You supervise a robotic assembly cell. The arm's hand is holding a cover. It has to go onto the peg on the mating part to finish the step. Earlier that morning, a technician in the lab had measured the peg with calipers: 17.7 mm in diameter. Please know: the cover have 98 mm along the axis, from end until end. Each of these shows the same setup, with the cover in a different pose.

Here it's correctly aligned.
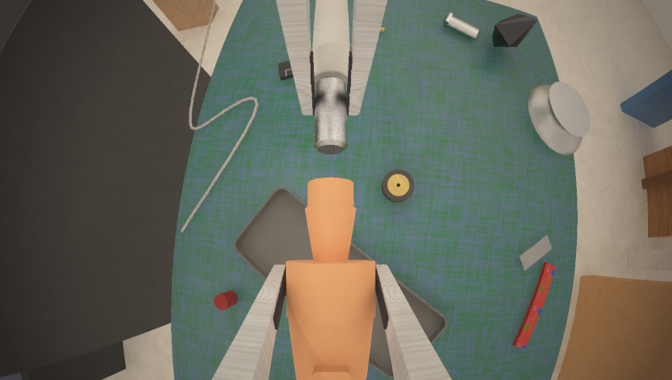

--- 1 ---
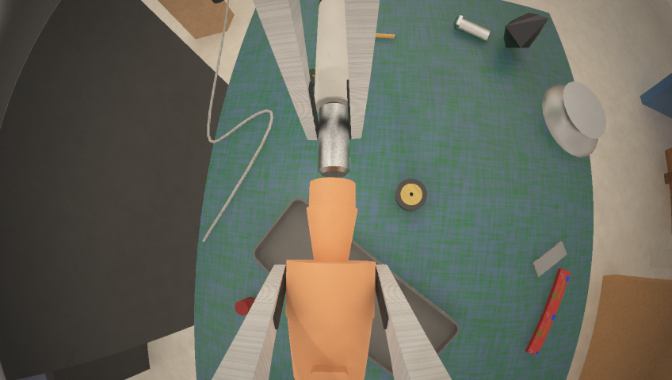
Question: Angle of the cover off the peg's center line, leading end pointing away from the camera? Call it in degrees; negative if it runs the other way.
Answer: 0
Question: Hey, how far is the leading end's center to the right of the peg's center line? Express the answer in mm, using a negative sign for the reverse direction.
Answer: -0.7
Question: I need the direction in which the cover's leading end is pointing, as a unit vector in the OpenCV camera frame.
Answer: [0.02, -0.97, 0.23]

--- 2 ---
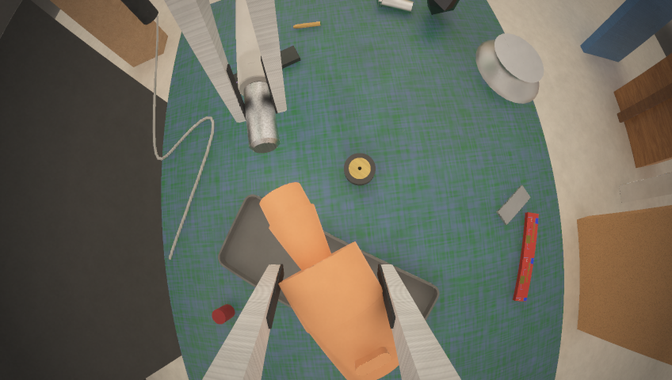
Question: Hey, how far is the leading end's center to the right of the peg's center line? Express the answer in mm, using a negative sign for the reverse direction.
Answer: +3.6
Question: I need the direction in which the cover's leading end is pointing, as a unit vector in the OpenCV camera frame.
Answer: [-0.49, -0.85, 0.18]

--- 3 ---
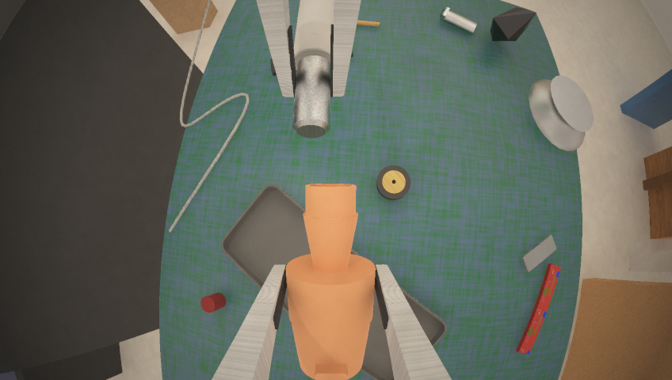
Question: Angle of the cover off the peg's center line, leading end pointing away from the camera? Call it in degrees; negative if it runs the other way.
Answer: -19
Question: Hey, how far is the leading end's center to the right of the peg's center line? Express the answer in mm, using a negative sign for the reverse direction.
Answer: +9.2
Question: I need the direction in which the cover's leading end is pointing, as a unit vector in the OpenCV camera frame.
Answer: [0.00, -1.00, -0.09]
